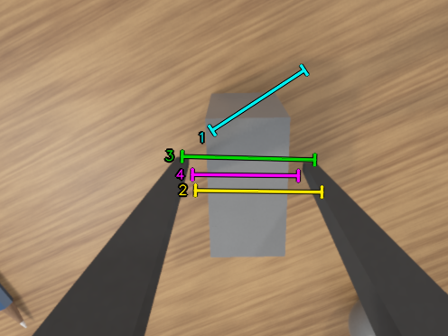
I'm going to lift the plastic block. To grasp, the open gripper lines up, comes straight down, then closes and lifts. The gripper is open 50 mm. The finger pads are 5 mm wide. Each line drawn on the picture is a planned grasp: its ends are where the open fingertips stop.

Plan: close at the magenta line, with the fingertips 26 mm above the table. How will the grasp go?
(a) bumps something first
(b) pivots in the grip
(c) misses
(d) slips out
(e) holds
e
